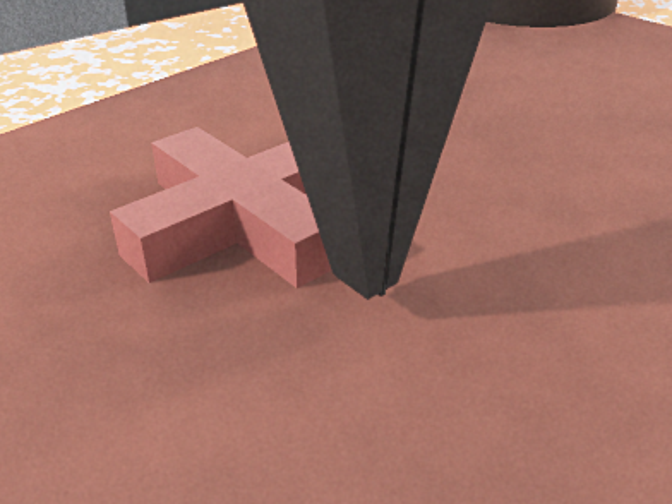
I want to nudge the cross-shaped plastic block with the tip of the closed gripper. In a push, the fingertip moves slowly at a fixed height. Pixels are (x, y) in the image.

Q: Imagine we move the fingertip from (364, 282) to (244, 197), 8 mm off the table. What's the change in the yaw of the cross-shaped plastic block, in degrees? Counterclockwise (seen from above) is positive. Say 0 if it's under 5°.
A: 0
